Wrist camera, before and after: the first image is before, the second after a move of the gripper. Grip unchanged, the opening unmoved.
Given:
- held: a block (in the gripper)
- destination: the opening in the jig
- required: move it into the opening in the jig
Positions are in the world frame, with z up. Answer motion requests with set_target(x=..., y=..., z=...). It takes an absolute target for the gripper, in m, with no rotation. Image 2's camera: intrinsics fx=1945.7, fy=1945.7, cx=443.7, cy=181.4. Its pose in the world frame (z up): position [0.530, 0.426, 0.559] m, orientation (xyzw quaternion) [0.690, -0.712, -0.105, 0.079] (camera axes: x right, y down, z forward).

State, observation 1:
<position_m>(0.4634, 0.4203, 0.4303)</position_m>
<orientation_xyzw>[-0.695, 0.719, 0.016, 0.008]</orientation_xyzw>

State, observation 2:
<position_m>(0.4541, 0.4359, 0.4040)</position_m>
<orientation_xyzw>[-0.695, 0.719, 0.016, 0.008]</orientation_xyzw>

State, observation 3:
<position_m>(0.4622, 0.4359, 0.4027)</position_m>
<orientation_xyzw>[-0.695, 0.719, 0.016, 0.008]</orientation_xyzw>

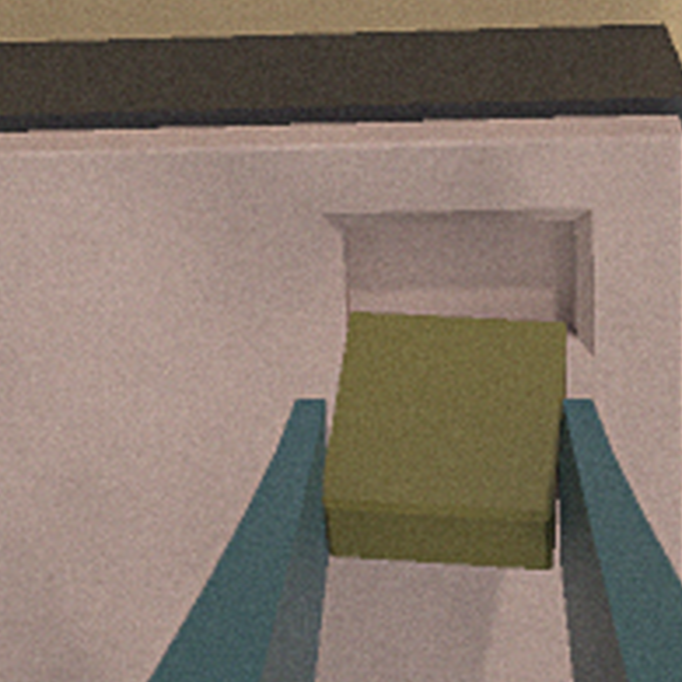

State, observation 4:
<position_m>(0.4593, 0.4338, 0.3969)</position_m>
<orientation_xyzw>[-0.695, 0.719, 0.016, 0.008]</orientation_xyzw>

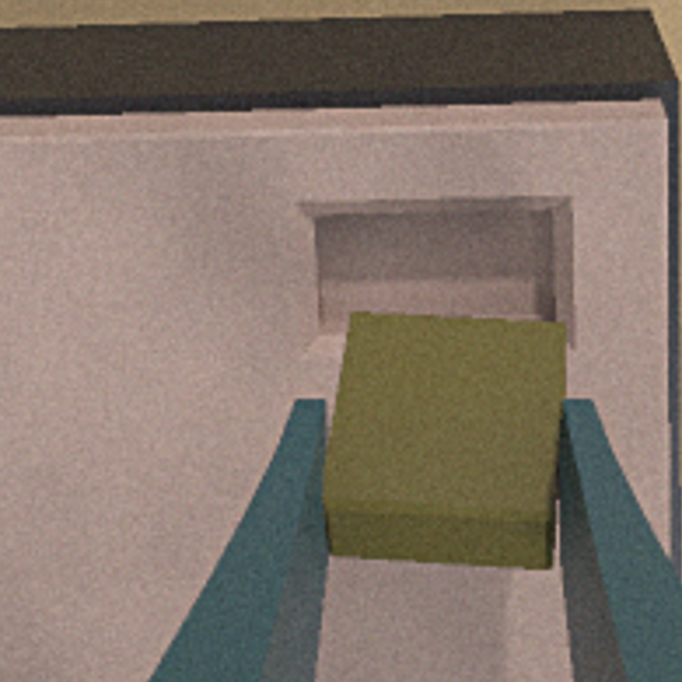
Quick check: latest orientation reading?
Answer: [-0.695, 0.719, 0.016, 0.008]
